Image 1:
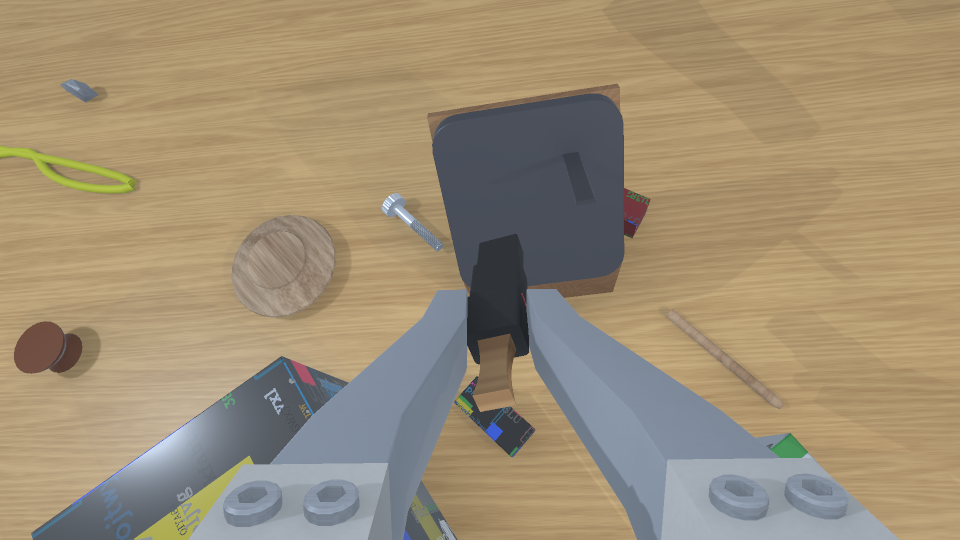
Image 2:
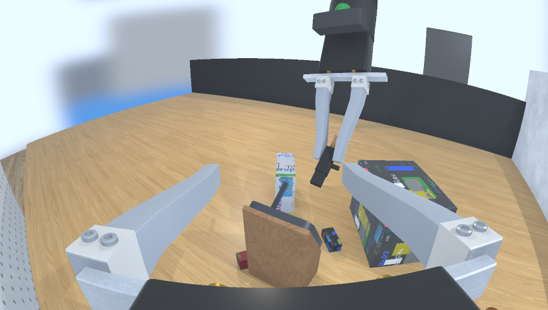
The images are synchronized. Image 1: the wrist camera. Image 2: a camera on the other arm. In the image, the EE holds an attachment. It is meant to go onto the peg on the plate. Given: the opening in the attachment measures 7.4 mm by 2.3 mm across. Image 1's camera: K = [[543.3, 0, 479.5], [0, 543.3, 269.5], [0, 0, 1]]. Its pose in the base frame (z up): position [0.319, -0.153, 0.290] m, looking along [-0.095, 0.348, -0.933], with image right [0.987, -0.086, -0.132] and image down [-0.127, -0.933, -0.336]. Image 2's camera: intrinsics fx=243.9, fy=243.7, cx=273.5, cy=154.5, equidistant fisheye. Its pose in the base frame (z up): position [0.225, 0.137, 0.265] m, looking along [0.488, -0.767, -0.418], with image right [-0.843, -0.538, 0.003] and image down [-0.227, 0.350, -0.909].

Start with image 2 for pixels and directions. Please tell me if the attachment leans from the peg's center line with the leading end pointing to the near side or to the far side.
Far side
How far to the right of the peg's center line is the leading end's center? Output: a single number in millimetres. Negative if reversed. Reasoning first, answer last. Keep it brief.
Leading end at (315, 184), peg at (286, 182)
Gap along the axis ≈ 11.0 mm
Pushed straight on, it lands at (311, 193)
Its miss has a component of 27.1 px right
Scale that way ≈ 0.89 px/mm
Offset = 27.1 / 0.89 = 30.4 mm
=> +30.4
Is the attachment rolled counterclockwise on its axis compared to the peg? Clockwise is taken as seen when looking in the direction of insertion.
Yes
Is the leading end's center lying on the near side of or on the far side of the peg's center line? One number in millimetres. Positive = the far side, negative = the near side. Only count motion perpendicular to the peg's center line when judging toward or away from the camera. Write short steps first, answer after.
Image 2: leading end at (315, 184), peg at (286, 182)
Image 1: leading end at (501, 247), peg at (586, 202)
Let g be the gap along the axis, d the offset away from image 2's camera, and s the offset to the right in image 2
s ≈ 30.4 mm
In image 2 it looks 12.8 mm out along the axis: 0.94 g - 0.33 d + 0.02 s = 12.8
In image 1 it looks 5.6 mm out along the axis: 0.51 g + 0.85 d + 0.15 s = 5.6
Solving: g = 11.1 mm, d = -5.4 mm
=> -5.4
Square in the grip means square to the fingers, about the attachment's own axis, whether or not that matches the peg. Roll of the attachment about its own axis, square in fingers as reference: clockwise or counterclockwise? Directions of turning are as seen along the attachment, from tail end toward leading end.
Counterclockwise
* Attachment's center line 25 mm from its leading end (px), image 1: (499, 291)
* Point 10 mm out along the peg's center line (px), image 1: (590, 217)
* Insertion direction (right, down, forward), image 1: [0.00, -0.59, 0.81]
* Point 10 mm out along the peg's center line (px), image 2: (290, 175)
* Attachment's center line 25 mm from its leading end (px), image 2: (324, 166)
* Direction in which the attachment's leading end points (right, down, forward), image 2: [-0.47, 0.81, -0.34]
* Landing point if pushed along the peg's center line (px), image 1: (500, 230)
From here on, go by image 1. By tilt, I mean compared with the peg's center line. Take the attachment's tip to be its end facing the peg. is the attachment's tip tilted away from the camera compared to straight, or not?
yes
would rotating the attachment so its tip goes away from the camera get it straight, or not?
no
